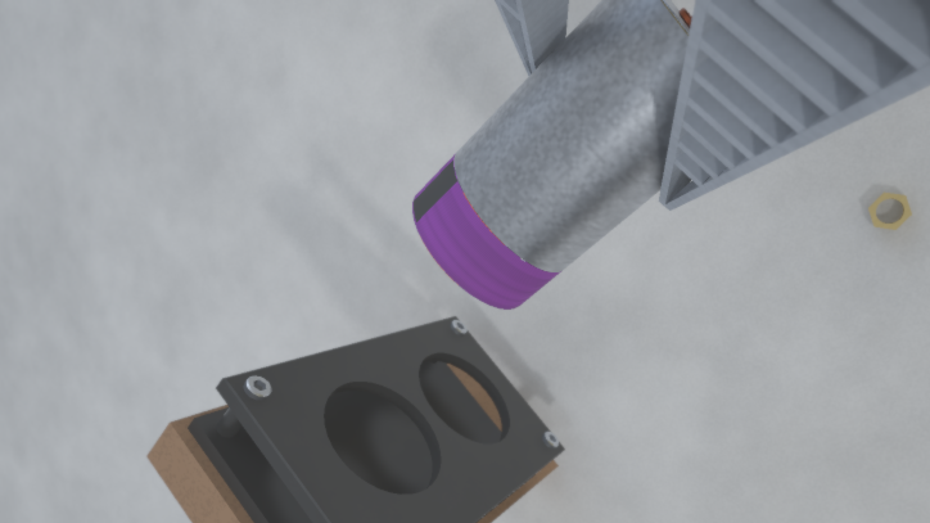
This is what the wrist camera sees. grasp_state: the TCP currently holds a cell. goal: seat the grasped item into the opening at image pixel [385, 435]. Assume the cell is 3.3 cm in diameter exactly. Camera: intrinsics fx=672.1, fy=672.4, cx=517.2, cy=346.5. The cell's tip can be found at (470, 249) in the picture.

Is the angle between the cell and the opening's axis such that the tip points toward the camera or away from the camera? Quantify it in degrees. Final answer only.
Away, 1.7°
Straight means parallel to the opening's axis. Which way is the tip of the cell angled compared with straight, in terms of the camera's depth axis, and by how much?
Away from the camera, 1.7°
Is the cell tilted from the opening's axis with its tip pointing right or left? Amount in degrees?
Left, 5.8°
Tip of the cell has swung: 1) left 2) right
1
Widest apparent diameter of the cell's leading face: 152 px
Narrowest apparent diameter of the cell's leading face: 66 px
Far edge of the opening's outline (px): (411, 403)
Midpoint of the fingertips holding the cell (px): (609, 132)
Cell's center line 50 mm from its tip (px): (649, 83)
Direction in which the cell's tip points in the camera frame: [-0.69, 0.54, 0.47]
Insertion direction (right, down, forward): [-0.63, 0.63, 0.46]
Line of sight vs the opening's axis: 49.7°
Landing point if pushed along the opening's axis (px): (343, 396)
